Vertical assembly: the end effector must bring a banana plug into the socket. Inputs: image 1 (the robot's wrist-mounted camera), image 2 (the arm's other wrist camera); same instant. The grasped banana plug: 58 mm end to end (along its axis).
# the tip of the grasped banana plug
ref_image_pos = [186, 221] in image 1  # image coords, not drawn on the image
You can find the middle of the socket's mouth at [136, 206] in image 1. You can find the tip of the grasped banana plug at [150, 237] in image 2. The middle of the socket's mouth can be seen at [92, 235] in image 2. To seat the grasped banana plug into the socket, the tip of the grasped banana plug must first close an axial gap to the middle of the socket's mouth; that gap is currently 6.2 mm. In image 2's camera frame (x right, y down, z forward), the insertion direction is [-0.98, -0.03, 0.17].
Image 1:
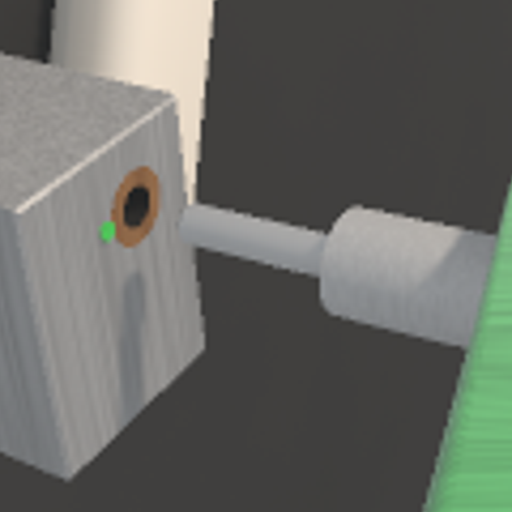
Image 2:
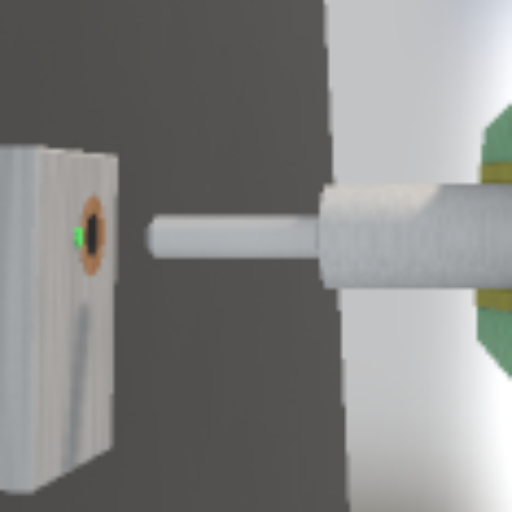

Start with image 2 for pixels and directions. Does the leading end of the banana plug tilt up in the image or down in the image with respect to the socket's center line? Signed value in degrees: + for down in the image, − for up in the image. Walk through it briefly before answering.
Leading end at [150, 237]
30 mm back along its center line: [449, 236]
If it were straight, that would be at [449, 247]
The difference has a component of 11.1 px up in the image
At about 10.29 px/mm, that's 11.1 / 10.29 = 1.1 mm
Its tail end leans asin(1.1 / 30) = 2° that way, so its leading end points down in the image
Final answer: 2

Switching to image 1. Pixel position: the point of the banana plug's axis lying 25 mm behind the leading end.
[416, 277]

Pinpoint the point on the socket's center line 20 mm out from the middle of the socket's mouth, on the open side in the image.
[310, 254]

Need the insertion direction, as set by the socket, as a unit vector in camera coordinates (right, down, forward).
[-0.90, -0.17, 0.40]

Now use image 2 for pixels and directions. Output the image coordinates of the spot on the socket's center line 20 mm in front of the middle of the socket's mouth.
[285, 242]

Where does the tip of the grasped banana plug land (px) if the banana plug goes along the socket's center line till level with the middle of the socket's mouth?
[91, 235]

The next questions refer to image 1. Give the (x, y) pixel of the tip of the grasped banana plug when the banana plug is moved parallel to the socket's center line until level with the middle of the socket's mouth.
[135, 207]
